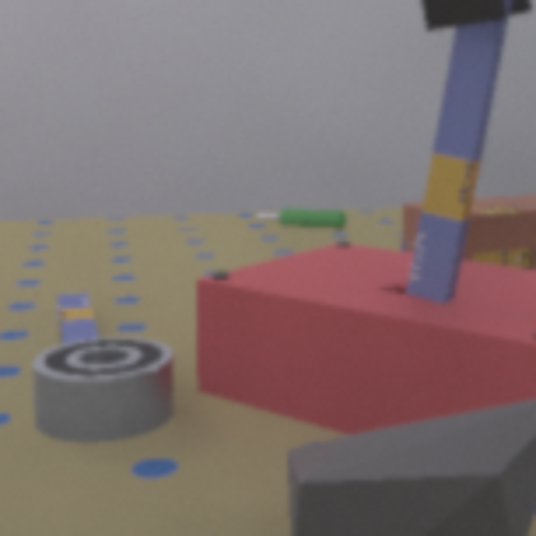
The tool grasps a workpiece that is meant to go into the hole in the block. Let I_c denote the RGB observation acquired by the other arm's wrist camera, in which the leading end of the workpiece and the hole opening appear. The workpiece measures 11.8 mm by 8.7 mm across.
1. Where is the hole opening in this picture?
(405,289)

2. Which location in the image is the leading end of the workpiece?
(430,296)

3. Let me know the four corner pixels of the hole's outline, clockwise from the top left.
(379,289), (396,283), (431,289), (415,295)

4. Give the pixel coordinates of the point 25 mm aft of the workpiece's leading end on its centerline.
(446,211)

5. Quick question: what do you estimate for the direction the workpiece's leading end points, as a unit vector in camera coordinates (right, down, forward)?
[-0.17, 0.98, 0.11]

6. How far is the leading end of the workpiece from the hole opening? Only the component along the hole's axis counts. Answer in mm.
1 mm

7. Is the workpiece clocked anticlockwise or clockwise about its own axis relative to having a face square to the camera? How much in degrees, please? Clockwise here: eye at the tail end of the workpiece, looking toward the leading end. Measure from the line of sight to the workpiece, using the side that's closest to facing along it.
Can't tell exactly from this view: probably between 42.0° clockwise and 3.0° clockwise. A closer look or another angle would help.

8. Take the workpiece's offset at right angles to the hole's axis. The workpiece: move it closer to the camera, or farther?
Farther

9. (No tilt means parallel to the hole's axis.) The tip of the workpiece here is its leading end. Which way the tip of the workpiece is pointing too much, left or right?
It points too much to the left.

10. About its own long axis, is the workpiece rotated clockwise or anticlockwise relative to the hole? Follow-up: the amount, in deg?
Hard to tell from this view: probably between 6.0° clockwise and 33.0° anticlockwise. I'd look again from closer, or from another side.

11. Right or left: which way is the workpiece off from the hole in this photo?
It's off to the right.

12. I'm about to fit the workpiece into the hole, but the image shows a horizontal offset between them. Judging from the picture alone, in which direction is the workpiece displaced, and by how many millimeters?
Right, 7 mm.
